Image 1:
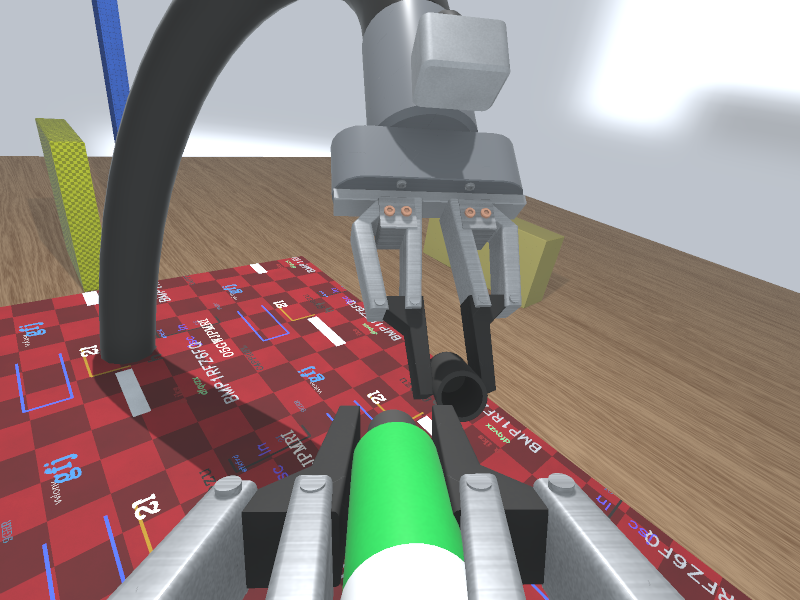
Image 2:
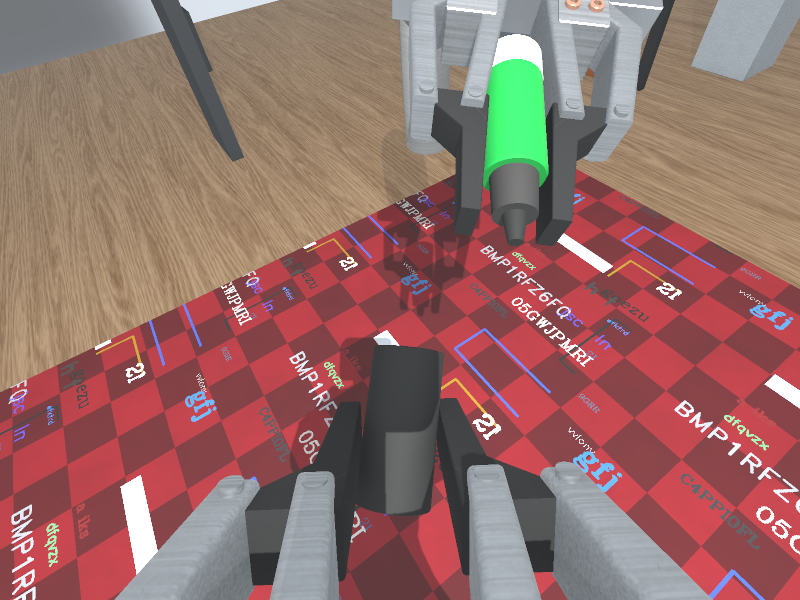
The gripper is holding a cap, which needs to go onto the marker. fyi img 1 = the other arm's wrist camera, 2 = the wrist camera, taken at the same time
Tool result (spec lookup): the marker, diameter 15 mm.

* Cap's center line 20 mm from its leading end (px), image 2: (401, 424)
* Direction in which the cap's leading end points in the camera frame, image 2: [0.11, -0.97, 0.24]
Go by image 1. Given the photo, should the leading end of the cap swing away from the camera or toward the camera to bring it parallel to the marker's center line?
Away
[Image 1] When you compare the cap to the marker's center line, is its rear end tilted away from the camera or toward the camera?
Away
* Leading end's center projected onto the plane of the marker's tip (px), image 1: (485, 440)
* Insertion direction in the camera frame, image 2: [0.07, -0.93, 0.36]
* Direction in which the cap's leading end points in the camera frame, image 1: [0.05, 0.04, -1.00]
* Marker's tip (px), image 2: (515, 242)
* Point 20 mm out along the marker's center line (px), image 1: (387, 390)
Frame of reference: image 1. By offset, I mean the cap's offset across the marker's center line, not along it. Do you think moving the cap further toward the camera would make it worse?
No
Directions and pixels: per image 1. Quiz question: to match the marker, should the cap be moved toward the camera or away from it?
Toward it
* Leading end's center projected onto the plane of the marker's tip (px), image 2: (416, 248)
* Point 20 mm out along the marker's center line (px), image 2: (517, 308)
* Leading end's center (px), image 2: (408, 350)
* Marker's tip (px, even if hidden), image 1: (390, 418)
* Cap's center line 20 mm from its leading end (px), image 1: (453, 383)
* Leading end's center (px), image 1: (462, 396)
